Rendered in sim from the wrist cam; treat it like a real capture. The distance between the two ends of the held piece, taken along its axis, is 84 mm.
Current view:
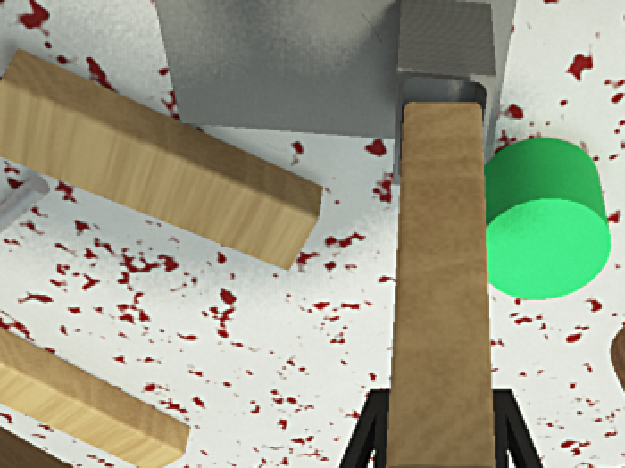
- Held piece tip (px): (442, 153)
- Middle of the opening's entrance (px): (440, 135)
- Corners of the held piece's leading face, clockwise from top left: (403, 101), (482, 102), (477, 199), (407, 199)
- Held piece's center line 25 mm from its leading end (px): (442, 236)
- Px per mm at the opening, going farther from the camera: 3.8
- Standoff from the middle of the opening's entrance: 13.7 mm
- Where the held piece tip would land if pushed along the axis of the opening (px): (442, 116)
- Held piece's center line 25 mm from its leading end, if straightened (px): (442, 232)

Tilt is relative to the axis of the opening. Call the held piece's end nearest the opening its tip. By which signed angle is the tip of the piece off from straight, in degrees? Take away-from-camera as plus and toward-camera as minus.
-2.2°

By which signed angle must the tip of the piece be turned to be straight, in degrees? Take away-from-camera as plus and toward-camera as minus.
+2.2°

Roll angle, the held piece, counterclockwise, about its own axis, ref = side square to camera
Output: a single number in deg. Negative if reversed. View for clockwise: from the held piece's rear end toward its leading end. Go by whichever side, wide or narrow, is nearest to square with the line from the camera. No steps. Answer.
0.2

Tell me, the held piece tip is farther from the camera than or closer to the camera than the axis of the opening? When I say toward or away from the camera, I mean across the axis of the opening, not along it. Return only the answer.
Closer

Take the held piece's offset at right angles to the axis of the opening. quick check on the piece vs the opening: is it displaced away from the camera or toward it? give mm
toward the camera, 4.9 mm

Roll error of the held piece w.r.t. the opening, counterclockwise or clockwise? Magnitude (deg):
5.1° counterclockwise

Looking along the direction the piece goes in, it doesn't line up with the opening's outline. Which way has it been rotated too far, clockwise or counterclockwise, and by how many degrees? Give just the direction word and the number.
counterclockwise 5.1
